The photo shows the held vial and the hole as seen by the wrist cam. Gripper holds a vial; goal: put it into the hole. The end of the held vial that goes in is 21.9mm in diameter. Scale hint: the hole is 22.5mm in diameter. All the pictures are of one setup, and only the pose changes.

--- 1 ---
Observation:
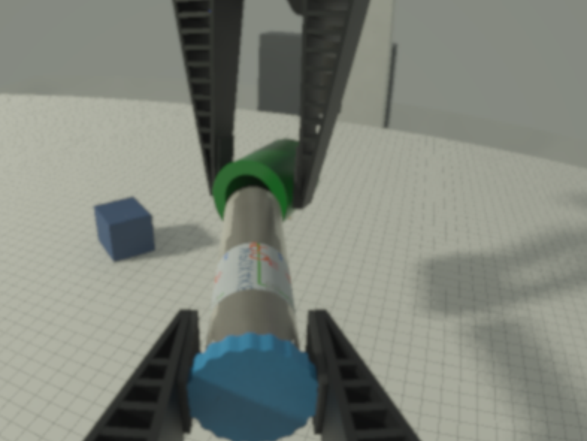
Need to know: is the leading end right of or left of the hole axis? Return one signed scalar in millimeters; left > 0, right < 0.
-7.8

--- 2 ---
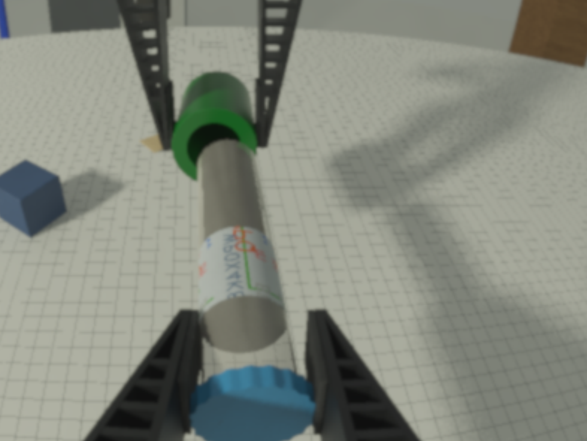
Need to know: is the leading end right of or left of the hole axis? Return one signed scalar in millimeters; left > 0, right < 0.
-5.1

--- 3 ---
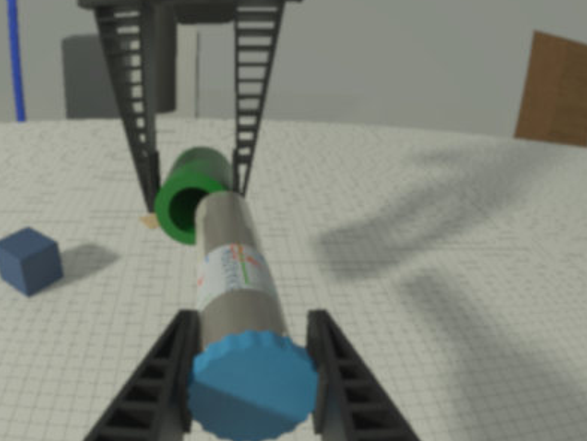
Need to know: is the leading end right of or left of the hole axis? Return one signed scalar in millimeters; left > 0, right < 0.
-12.9

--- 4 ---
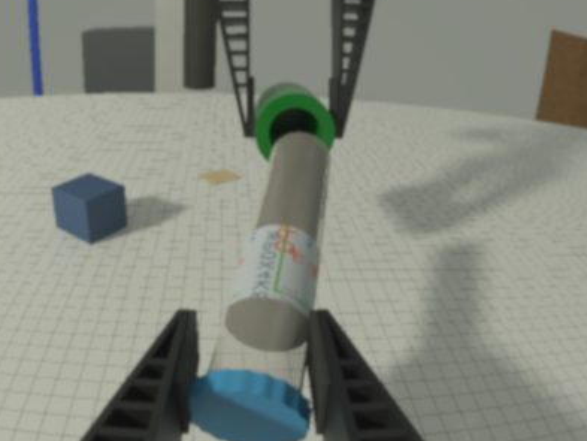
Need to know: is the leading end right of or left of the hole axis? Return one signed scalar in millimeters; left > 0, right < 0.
+0.2

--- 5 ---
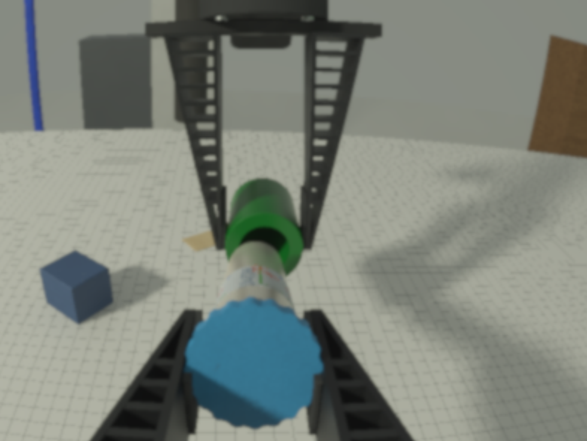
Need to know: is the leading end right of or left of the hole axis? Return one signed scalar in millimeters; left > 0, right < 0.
+3.9
